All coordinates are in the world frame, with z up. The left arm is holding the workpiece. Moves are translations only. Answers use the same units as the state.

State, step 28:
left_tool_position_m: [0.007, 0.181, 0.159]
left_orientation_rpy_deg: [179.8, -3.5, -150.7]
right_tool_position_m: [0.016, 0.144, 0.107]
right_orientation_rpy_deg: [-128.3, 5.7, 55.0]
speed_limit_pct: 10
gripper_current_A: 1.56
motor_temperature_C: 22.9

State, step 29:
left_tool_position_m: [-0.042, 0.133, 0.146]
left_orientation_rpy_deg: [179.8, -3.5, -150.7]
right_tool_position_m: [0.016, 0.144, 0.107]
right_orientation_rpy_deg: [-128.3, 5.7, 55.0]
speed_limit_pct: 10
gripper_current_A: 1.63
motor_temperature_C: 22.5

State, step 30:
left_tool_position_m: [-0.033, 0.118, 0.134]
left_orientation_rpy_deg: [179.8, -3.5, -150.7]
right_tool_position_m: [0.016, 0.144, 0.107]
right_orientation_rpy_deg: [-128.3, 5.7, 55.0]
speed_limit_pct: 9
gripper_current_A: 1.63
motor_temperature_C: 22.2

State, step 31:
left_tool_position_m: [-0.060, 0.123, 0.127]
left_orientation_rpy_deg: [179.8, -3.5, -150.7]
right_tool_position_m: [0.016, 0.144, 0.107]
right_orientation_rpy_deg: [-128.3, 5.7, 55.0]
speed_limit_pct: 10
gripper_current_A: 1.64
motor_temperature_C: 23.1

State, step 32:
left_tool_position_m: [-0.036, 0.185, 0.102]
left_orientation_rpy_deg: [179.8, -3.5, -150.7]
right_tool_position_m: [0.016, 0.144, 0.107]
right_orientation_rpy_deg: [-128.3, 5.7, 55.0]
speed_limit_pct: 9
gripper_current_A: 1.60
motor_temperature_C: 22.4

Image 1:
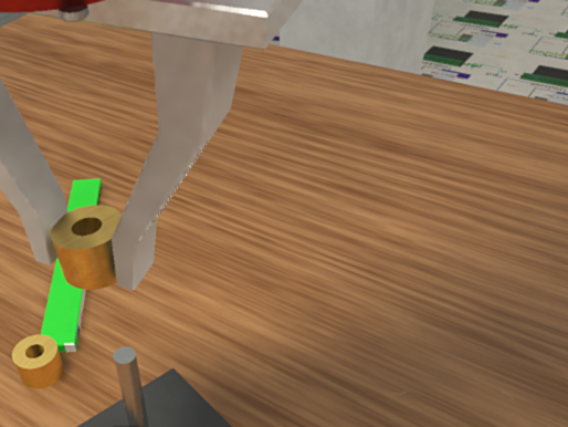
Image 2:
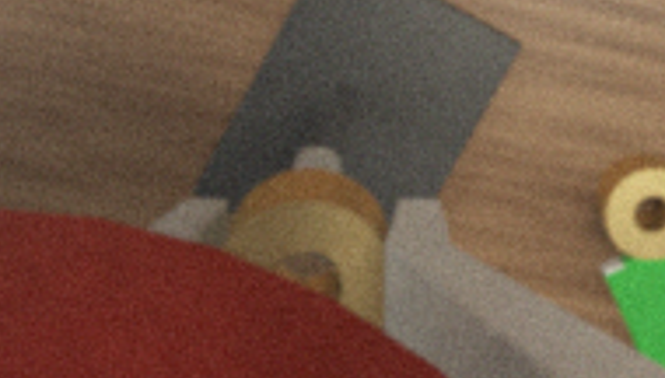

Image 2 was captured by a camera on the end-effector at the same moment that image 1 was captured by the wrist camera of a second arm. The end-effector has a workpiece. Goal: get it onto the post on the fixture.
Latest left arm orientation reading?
[179.8, -3.5, -150.7]

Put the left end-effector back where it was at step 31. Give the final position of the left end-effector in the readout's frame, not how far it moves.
[-0.060, 0.123, 0.127]

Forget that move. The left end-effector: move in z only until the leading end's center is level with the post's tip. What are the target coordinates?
[-0.036, 0.185, 0.066]

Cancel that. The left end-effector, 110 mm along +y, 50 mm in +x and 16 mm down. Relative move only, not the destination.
[0.050, 0.110, -0.016]
